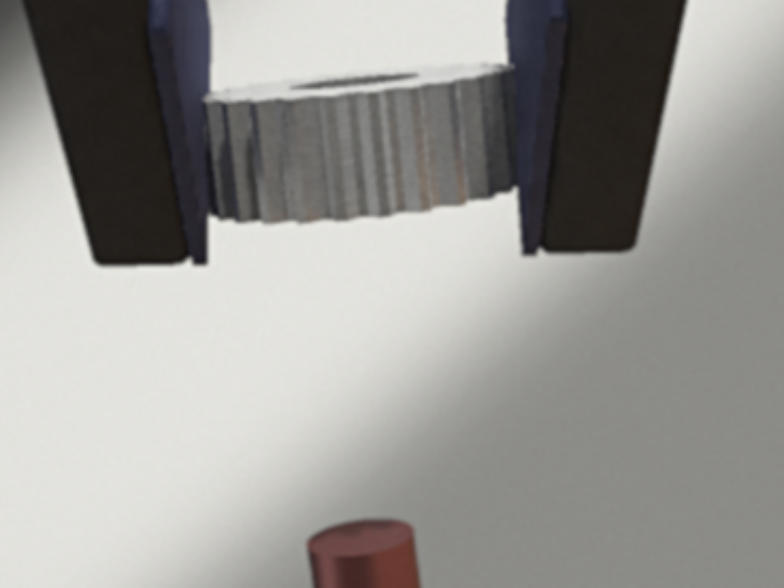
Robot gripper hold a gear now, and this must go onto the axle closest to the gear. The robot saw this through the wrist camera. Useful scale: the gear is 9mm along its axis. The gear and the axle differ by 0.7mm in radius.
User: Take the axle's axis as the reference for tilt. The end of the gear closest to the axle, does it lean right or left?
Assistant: It leans left.

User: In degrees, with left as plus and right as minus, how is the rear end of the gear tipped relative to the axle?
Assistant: -2°

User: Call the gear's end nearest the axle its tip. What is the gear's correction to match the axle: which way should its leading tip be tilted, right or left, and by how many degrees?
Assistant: Right, 2 degrees

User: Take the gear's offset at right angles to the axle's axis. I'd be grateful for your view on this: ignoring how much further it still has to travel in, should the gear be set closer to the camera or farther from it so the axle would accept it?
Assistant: closer

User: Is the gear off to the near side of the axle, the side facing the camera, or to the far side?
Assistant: far

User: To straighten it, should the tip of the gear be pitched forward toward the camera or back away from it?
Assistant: The tip should be pitched back away from the camera.

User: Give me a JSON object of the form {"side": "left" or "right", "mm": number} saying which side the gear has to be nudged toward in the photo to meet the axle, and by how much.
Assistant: {"side": "left", "mm": 4}
